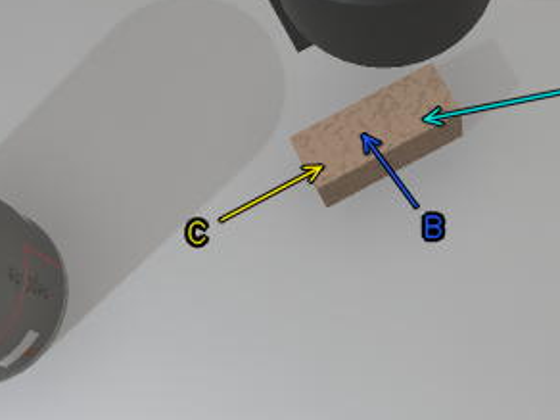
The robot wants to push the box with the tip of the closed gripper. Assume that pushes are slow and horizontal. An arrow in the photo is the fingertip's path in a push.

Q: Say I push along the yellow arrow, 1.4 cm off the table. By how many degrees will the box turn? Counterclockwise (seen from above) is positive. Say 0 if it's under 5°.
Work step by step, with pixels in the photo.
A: The push goes from [221, 220] to [320, 167].
In the photo, it goes mostly right.
The center of mass is at [378, 136].
The push's line passes through the center of mass.
Pushing right, through the center of mass, slides it with almost no turn.
Answer: 0
